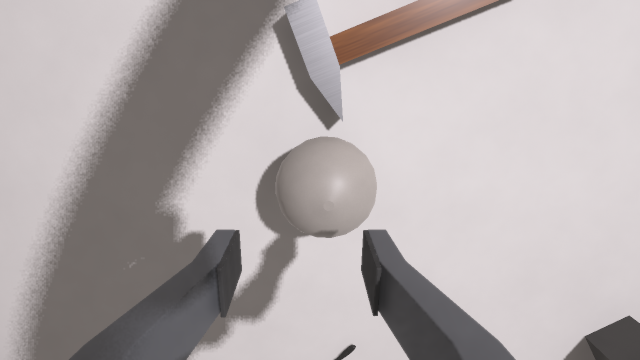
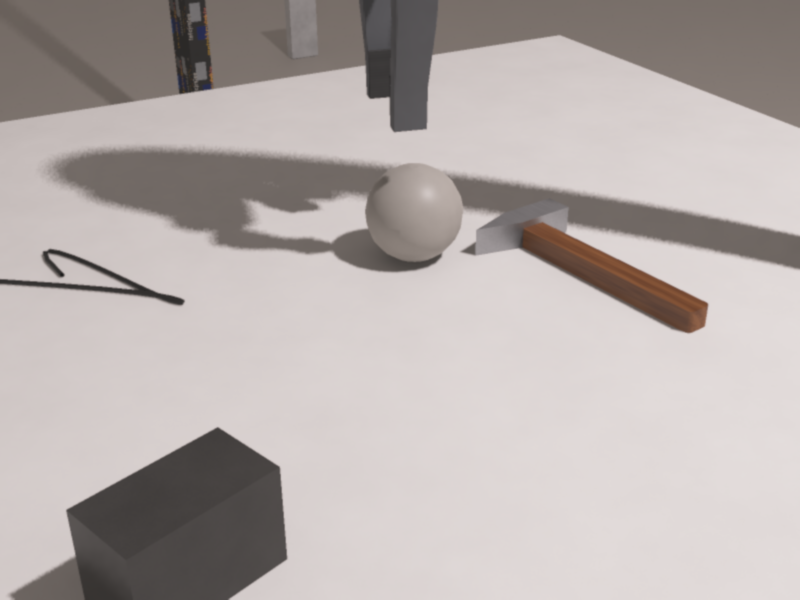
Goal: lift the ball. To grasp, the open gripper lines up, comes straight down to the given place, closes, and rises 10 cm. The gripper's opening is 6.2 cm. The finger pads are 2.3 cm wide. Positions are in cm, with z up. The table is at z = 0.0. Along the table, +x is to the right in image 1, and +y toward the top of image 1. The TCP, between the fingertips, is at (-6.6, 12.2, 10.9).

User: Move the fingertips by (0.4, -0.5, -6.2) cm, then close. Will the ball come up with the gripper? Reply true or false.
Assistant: false

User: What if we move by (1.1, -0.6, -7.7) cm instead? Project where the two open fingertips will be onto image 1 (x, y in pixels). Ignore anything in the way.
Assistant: (277, 205) and (361, 205)

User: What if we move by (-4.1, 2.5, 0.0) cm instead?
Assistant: (151, 205) and (280, 205)
